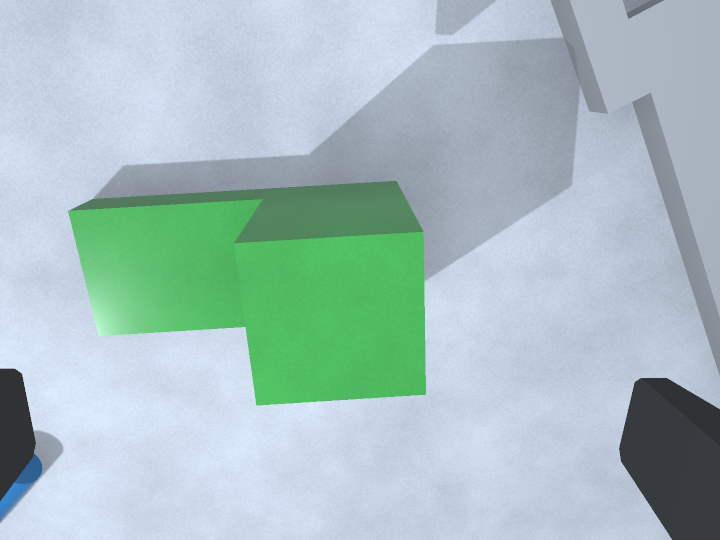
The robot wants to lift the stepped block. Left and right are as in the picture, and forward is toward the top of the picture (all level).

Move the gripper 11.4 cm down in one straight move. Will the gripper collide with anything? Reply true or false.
true

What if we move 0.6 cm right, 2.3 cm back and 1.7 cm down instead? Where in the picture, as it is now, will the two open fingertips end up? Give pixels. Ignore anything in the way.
(123, 452) and (599, 456)

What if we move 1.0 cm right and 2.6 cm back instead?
(110, 524) and (654, 525)
